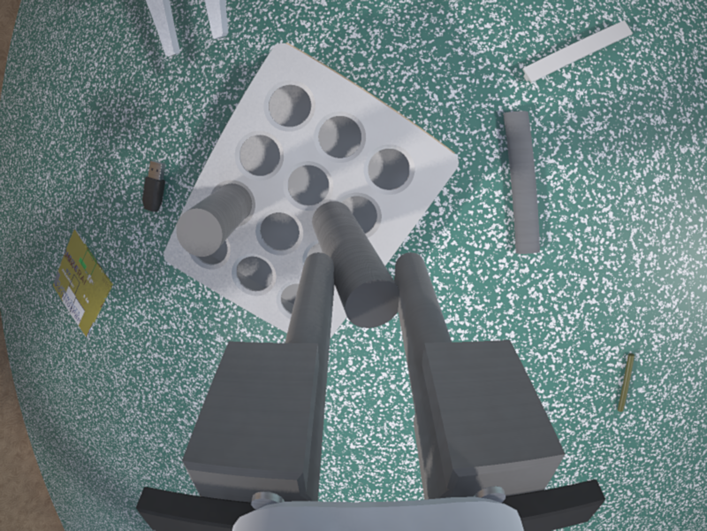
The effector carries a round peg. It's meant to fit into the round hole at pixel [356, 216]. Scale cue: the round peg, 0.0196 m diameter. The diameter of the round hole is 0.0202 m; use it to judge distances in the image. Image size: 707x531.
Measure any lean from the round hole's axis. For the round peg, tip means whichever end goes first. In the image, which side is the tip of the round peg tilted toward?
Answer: Left
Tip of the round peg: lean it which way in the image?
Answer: Right
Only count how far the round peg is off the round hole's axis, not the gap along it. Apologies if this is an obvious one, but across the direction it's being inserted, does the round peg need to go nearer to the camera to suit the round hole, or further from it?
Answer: nearer
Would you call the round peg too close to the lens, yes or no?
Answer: No
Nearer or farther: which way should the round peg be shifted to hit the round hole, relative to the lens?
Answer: Nearer
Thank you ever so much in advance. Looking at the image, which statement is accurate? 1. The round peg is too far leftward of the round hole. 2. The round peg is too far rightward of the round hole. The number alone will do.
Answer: 1
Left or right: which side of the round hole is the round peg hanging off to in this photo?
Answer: left
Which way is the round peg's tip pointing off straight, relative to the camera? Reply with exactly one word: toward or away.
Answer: toward
